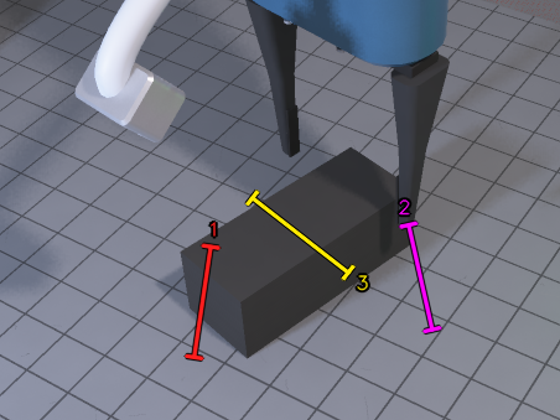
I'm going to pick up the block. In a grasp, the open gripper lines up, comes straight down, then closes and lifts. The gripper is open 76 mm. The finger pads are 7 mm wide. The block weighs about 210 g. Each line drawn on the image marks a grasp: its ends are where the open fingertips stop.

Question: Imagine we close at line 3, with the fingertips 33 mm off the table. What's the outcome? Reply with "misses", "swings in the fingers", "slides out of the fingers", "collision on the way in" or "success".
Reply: success
